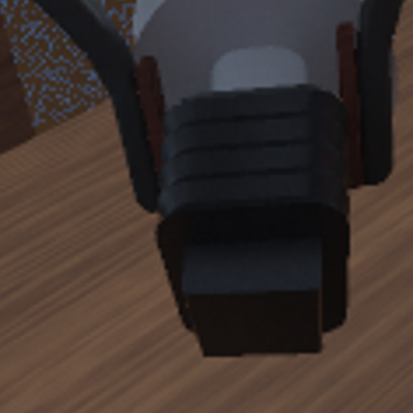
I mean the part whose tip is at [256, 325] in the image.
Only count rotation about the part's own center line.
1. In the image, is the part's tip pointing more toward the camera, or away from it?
toward
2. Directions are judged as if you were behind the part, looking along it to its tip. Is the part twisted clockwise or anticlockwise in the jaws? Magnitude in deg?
5 degrees anticlockwise
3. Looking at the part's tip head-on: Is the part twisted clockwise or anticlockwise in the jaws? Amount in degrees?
5 degrees clockwise
